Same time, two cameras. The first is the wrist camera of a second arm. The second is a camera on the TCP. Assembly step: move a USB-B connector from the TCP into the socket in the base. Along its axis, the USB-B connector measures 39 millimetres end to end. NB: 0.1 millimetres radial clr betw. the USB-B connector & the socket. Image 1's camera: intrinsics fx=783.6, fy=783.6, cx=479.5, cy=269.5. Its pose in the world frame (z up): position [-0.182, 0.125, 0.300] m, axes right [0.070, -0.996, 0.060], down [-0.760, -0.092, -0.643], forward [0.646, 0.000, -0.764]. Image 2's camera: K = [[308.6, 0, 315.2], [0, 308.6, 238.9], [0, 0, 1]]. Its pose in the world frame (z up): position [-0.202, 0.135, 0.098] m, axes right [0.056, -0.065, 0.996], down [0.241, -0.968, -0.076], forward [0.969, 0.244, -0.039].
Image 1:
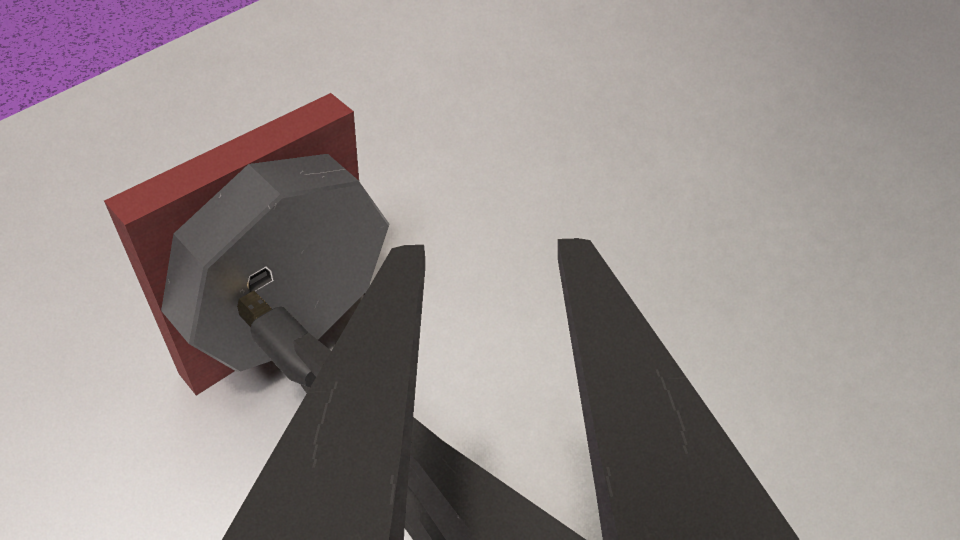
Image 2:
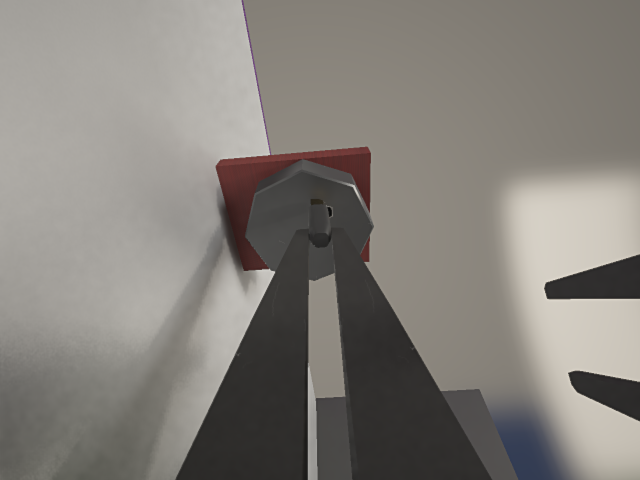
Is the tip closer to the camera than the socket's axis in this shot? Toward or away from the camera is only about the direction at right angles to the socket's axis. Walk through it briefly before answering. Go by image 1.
Image 1: tip at (247, 301), socket at (259, 279)
Image 2: tip at (316, 204), socket at (325, 212)
Let g be the gap along the axis, d the offset away from image 1's camera, and s the offset to the right in image 1
s ≈ -7.6 mm
In image 1 it looks 2.8 mm out along the axis: 0.8 g + 0.6 d + 0.01 s = 2.8
In image 2 it looks -4.8 mm across the axis (right is positive): -0.95 d + 0.3 s = -4.8
Solving: g = 1.6 mm, d = 2.7 mm
=> No
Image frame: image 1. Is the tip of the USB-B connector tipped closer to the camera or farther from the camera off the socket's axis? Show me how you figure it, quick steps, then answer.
If it were straight, the USB-B connector would be seen about 54° from end-on
It's seen about 52° from end-on
Its rear end leans 54 - 52 = 2° closer to the camera, so its tip points farther from the camera
=> Farther
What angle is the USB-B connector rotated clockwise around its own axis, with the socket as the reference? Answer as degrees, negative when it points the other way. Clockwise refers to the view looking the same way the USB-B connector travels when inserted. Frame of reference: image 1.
2
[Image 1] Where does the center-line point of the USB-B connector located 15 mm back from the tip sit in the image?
(273, 328)
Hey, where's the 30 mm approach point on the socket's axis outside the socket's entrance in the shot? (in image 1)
(313, 336)
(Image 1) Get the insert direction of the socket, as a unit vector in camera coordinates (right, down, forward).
[-0.68, -0.58, 0.44]
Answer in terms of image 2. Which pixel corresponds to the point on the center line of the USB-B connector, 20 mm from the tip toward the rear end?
(318, 221)
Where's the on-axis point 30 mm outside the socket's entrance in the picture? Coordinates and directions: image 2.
(327, 239)
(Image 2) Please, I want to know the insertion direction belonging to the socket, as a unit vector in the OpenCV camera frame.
[-0.01, -0.55, 0.84]
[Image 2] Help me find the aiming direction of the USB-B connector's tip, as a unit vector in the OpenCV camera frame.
[-0.05, -0.54, 0.84]
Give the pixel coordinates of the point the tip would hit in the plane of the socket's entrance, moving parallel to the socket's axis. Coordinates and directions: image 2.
(316, 203)
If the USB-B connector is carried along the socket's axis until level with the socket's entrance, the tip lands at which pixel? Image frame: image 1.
(245, 298)
